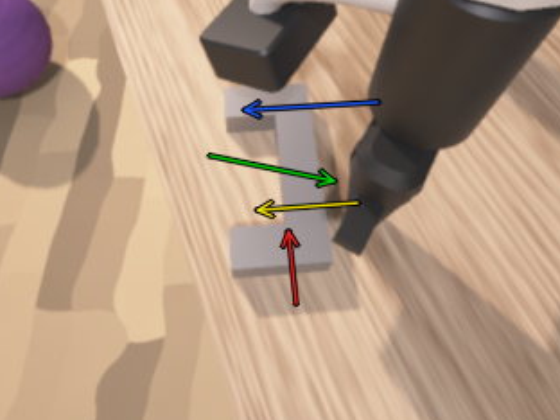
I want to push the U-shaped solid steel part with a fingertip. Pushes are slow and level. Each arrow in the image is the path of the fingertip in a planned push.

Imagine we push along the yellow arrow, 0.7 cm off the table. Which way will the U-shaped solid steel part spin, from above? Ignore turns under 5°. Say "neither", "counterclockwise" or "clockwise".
clockwise
